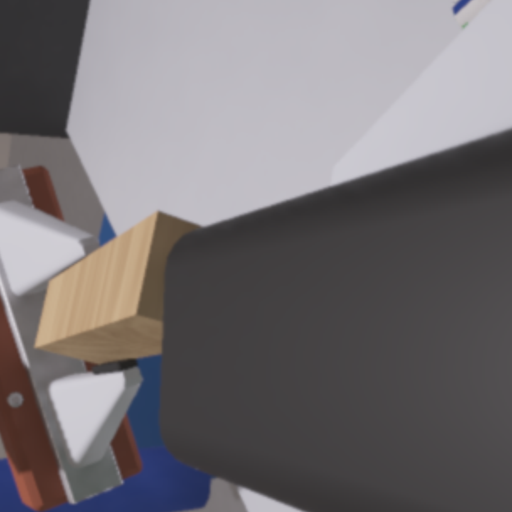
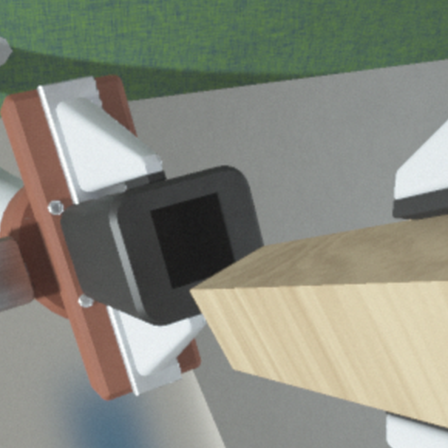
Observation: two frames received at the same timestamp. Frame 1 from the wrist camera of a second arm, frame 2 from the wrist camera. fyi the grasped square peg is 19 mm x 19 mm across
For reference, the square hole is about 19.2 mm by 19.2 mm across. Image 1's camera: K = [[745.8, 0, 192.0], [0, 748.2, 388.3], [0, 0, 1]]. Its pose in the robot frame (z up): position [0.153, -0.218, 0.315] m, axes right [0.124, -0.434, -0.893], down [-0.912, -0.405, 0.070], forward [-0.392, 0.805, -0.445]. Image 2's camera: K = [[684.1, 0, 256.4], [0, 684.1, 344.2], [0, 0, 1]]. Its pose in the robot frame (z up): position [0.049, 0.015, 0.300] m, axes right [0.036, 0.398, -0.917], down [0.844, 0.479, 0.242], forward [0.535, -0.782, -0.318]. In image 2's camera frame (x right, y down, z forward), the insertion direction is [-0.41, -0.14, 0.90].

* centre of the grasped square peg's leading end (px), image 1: [195, 277]
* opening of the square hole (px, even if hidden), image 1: [278, 360]
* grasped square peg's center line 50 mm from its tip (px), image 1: [110, 309]
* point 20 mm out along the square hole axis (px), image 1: [219, 356]
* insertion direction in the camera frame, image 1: [0.40, 0.06, -0.91]
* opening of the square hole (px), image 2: [198, 239]
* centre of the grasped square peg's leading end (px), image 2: [248, 307]
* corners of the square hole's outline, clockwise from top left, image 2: [149, 210], [223, 190], [243, 266], [172, 289]
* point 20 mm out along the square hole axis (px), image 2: [228, 239]
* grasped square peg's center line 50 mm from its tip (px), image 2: [379, 311]
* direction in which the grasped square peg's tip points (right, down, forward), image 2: [-0.38, -0.06, 0.92]
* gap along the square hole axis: 26.9 mm
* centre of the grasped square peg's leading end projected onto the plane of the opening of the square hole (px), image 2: [205, 297]
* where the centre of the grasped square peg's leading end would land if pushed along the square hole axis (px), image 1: [269, 264]

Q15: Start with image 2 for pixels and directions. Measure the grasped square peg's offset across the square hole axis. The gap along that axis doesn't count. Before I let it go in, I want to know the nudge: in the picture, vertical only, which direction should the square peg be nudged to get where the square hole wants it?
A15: Up

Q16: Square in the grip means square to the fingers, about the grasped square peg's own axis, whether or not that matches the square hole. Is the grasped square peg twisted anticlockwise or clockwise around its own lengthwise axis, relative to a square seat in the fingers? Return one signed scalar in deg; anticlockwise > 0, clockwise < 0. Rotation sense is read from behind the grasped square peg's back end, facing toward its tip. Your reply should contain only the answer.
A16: 31

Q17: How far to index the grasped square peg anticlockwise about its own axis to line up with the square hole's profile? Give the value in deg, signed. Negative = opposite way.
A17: -12

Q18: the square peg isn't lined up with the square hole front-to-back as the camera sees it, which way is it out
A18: back, away from the camera

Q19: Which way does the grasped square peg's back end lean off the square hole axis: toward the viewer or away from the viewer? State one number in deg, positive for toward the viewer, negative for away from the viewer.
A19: 2

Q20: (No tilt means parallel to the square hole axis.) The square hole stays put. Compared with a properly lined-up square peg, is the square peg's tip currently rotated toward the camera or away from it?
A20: The tip is rotated 2° away from the camera.

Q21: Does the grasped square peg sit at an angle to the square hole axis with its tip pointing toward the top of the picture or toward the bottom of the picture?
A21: down

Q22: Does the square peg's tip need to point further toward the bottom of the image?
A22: No
